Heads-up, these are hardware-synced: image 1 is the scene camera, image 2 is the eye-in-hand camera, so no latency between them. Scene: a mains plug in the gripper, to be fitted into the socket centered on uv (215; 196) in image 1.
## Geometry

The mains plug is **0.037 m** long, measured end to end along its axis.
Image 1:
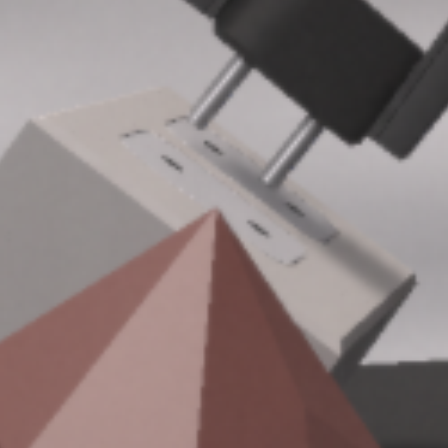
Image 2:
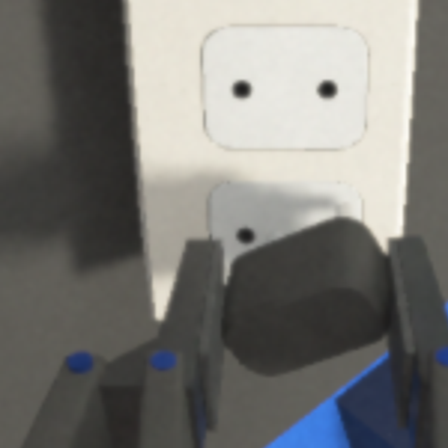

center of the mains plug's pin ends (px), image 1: (229, 155)
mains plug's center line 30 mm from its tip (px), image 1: (332, 27)
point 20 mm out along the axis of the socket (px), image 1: (283, 102)
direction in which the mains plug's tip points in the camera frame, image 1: [-0.62, 0.76, -0.20]
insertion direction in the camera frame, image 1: [-0.58, 0.81, -0.04]
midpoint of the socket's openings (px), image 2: (284, 89)
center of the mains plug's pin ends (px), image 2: (309, 222)
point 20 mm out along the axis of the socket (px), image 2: (283, 122)
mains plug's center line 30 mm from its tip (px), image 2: (305, 309)
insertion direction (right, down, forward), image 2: [0.00, -0.53, 0.85]
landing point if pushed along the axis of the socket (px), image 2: (309, 219)
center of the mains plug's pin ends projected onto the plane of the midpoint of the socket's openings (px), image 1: (224, 161)
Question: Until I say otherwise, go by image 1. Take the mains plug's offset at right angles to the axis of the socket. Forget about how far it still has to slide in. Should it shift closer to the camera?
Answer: Yes
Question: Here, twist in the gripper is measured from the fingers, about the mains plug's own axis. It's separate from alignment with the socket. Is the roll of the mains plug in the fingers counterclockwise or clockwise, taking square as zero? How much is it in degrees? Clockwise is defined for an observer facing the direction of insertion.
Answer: counterclockwise, 28°
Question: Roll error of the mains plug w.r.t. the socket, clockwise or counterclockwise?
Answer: counterclockwise
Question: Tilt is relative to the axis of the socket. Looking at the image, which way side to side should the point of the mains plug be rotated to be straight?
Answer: Right
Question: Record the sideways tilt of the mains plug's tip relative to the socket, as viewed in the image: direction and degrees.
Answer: Left, 3°
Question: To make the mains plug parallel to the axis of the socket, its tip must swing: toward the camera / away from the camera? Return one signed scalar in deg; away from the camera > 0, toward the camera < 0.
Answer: 9
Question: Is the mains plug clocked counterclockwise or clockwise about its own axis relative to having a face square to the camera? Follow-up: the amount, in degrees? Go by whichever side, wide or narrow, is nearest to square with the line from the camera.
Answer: counterclockwise, 23°
